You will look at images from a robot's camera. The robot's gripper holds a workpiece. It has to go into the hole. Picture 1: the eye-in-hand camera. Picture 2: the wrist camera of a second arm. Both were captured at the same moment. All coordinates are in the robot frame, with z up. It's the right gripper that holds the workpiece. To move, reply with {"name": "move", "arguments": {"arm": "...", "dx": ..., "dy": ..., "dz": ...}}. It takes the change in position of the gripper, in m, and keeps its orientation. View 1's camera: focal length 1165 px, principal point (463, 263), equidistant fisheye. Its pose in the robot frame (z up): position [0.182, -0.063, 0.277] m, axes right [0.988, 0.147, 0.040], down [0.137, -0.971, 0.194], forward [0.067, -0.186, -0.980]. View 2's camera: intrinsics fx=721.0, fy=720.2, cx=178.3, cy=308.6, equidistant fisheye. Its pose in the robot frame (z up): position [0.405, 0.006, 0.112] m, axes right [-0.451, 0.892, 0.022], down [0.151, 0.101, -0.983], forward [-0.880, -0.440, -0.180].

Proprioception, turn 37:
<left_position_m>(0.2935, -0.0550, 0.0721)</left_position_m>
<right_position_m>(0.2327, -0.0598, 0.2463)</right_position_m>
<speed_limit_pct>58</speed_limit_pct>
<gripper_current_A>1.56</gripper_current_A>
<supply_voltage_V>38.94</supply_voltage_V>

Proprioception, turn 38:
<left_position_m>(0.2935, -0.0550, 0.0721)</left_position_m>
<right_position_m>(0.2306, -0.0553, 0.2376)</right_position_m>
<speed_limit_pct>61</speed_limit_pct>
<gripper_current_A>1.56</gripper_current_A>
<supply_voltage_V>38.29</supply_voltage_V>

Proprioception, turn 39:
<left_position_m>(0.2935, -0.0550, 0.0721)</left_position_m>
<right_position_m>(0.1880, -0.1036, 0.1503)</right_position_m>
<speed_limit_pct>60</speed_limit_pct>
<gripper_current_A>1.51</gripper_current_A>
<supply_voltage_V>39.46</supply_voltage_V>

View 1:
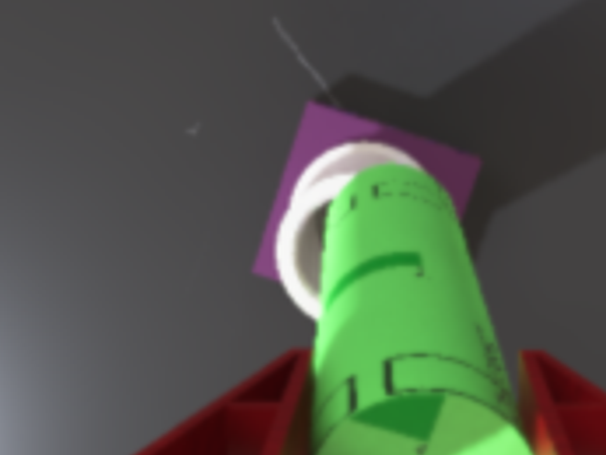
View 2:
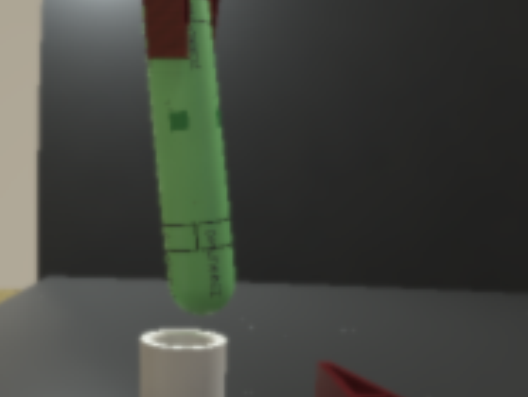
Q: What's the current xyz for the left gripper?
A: (0.2935, -0.0550, 0.0721)
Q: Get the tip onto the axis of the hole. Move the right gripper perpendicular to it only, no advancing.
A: {"name": "move", "arguments": {"arm": "right", "dx": -0.0055, "dy": -0.0106, "dz": 0.0000}}
